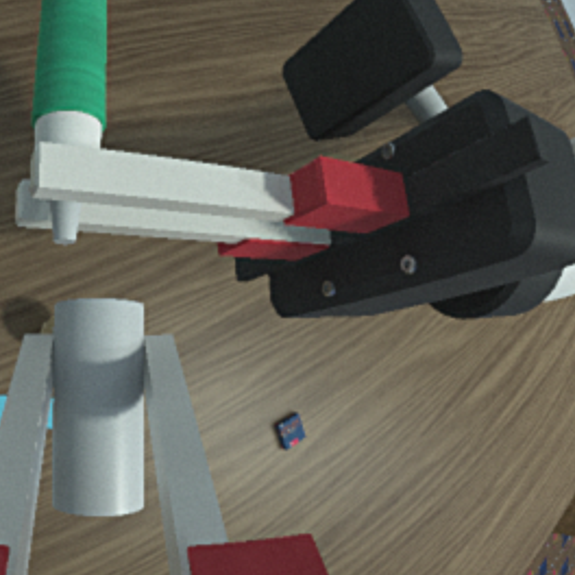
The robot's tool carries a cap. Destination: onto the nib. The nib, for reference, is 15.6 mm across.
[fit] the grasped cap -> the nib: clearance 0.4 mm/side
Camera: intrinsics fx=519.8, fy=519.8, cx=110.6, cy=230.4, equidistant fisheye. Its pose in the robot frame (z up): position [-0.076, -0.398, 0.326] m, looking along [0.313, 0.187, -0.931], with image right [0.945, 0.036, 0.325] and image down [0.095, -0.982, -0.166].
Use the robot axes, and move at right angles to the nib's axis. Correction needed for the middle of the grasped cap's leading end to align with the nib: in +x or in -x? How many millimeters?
-x, 9.8 mm
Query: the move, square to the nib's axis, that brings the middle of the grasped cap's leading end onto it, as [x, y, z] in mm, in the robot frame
[-9.8, 0.6, 5.9]
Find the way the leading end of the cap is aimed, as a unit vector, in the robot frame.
[0.00, 0.99, -0.11]
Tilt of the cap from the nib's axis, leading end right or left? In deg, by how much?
0 deg
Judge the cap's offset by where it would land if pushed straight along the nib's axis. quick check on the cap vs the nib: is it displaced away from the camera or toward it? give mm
away from the camera, 8.4 mm
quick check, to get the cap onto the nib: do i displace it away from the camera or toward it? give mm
toward the camera, 8.4 mm
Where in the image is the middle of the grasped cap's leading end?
(98, 305)
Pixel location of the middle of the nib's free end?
(64, 241)
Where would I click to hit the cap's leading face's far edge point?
(97, 311)
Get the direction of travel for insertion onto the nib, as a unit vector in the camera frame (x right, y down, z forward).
[0.00, -0.96, 0.29]
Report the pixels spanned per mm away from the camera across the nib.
1.2
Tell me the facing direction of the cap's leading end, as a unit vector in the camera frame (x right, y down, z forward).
[0.00, -0.96, 0.29]
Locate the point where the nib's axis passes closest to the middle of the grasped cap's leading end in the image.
(63, 298)
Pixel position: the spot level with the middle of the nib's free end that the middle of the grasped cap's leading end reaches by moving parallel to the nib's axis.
(99, 251)
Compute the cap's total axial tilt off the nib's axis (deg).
0 deg
